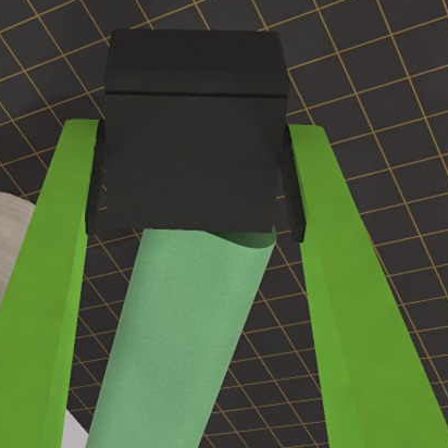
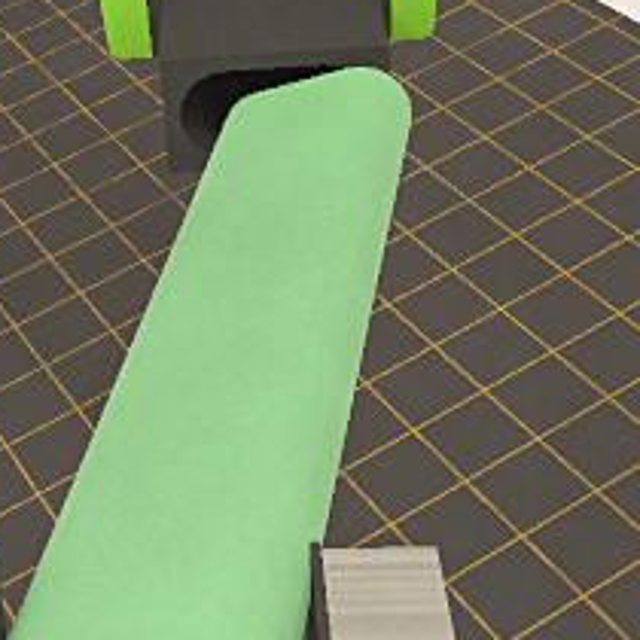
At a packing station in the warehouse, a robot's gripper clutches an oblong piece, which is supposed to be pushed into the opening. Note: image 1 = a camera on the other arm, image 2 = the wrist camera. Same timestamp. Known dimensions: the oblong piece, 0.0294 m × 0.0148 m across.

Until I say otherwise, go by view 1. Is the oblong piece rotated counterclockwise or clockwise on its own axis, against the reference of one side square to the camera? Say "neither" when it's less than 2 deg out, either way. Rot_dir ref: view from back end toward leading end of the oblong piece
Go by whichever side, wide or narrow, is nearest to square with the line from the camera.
counterclockwise
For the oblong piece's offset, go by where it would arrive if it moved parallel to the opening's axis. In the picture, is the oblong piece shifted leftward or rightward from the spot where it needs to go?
It's shifted rightward.
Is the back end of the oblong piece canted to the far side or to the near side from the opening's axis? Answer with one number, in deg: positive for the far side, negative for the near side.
-4
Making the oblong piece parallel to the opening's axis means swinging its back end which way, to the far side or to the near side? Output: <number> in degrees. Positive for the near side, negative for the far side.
-4
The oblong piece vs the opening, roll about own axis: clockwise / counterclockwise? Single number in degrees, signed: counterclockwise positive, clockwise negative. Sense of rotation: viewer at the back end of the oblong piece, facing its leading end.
18
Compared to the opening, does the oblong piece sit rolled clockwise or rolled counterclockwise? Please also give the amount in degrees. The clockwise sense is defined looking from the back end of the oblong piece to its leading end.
18 deg counterclockwise
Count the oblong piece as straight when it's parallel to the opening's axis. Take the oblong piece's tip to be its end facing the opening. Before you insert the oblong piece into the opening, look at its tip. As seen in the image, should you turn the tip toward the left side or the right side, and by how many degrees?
The left side, 12 degrees
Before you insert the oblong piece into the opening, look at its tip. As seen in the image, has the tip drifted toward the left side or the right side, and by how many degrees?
The right side, 12 degrees
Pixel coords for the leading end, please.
[214, 215]
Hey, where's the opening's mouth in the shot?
[188, 200]
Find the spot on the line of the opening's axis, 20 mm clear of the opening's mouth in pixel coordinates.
[185, 267]
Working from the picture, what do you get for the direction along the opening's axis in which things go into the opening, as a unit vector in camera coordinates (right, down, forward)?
[-0.02, -0.84, -0.54]
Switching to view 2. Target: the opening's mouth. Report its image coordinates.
[276, 111]
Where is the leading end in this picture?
[316, 123]
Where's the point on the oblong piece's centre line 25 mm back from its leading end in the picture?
[291, 204]
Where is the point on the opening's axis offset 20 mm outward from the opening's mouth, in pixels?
[282, 180]
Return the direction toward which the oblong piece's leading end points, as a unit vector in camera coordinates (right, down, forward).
[0.22, -0.51, 0.83]
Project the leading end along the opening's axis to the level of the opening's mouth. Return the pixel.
[315, 110]
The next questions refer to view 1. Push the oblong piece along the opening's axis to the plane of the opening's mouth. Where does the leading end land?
[215, 200]
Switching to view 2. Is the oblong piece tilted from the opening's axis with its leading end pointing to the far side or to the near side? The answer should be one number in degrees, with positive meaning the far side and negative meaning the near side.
4
